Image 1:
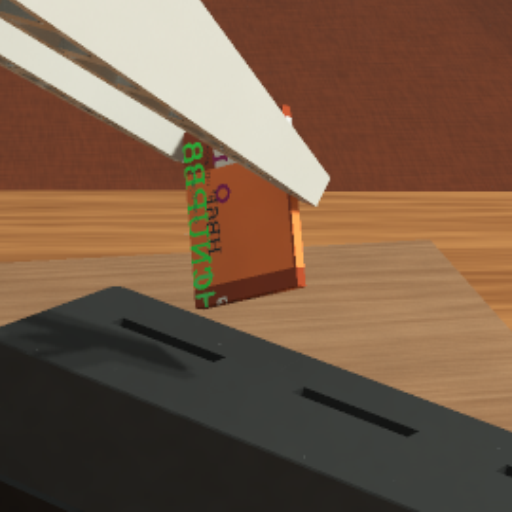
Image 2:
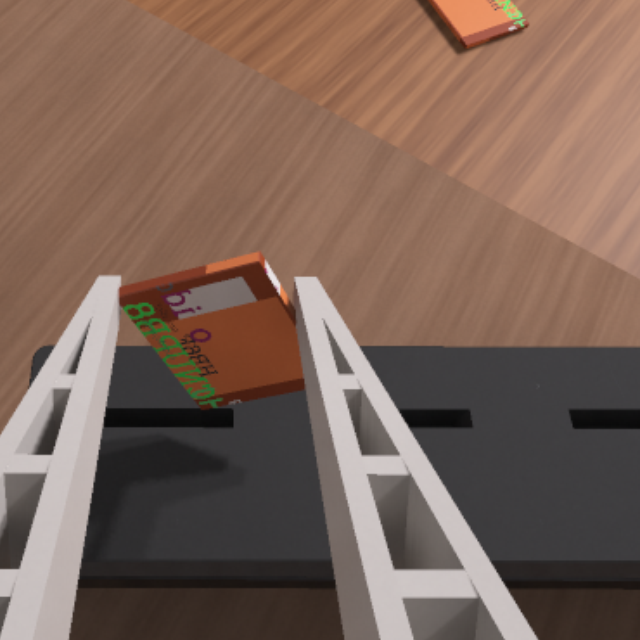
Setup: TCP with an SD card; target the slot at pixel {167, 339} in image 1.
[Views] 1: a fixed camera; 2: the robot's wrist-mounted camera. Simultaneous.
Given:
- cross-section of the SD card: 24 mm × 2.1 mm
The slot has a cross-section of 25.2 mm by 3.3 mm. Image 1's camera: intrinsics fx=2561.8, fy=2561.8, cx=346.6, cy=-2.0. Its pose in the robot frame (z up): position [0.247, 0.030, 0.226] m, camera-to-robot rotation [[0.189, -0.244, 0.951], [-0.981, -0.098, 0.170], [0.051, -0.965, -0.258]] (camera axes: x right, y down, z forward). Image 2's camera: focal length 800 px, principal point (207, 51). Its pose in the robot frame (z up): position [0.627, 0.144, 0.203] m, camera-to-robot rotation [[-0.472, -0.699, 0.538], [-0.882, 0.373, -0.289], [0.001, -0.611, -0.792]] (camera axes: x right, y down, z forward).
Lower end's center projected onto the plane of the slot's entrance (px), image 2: (262, 411)
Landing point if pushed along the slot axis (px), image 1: (246, 366)
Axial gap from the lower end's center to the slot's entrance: 13 mm
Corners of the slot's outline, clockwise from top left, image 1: (110, 322), (123, 317), (226, 357), (213, 362)
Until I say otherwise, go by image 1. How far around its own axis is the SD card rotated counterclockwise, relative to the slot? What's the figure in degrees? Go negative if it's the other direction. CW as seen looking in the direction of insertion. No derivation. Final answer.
0.0
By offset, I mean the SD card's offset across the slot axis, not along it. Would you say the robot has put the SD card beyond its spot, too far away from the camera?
No
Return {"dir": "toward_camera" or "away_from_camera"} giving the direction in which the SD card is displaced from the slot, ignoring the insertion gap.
{"dir": "toward_camera"}
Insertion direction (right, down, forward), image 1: [-0.05, 0.96, 0.26]
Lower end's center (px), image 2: (266, 392)
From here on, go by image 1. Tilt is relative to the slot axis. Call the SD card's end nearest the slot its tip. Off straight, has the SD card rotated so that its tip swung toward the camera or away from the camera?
Toward the camera
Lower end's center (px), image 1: (249, 298)
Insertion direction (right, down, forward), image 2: [0.00, 0.61, 0.79]
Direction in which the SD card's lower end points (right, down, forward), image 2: [0.42, 0.76, 0.50]
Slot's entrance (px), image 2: (163, 417)
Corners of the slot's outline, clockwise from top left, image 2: (95, 407), (233, 408), (233, 427), (93, 427)
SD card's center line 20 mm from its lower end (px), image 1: (240, 185)
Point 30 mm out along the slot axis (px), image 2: (155, 368)
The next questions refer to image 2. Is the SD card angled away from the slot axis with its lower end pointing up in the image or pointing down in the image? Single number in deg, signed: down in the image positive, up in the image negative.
17.4
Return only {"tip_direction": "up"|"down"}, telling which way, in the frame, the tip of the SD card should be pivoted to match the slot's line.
{"tip_direction": "up"}
